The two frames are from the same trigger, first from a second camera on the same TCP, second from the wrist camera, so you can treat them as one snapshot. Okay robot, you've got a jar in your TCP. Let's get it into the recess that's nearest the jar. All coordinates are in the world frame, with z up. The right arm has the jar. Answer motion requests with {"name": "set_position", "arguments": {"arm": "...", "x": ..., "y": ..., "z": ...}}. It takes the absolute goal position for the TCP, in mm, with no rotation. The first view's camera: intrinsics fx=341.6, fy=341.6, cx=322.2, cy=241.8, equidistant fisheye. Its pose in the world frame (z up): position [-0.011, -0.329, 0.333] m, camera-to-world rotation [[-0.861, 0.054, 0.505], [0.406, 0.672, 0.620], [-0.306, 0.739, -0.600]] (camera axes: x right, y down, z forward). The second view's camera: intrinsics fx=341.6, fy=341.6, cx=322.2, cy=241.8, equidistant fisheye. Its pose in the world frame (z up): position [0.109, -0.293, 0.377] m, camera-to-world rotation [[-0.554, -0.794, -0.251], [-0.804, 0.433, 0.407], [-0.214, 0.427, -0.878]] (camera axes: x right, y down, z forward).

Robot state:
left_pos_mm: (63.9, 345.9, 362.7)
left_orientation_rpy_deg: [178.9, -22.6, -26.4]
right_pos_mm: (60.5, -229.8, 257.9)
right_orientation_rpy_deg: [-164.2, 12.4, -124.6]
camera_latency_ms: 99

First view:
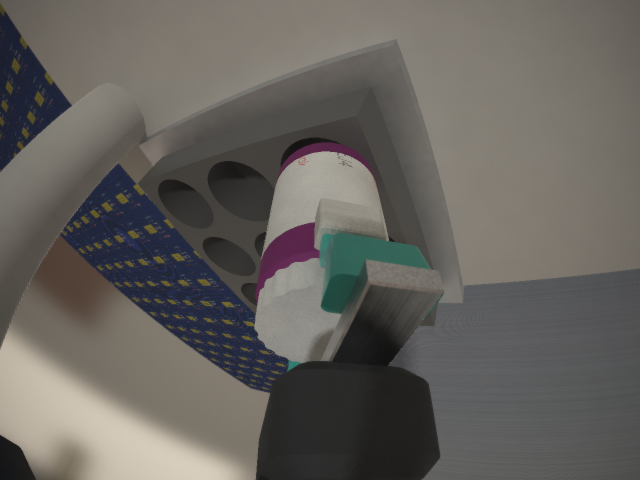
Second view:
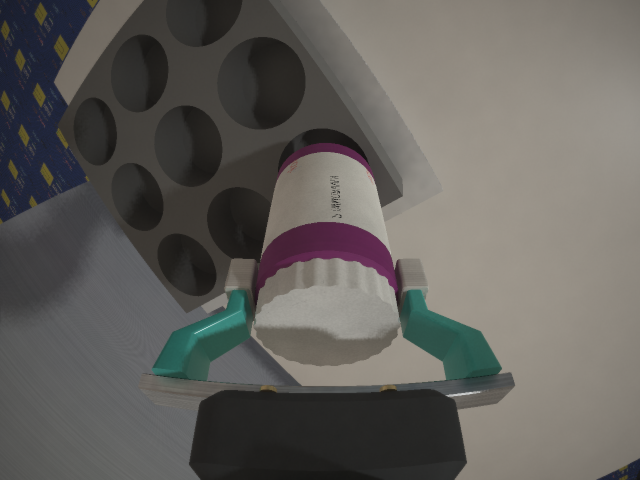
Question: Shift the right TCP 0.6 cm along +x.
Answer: {"name": "set_position", "arguments": {"arm": "right", "x": 66.5, "y": -229.8, "z": 257.9}}
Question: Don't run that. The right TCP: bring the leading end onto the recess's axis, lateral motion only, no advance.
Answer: {"name": "set_position", "arguments": {"arm": "right", "x": 65.3, "y": -228.9, "z": 257.9}}
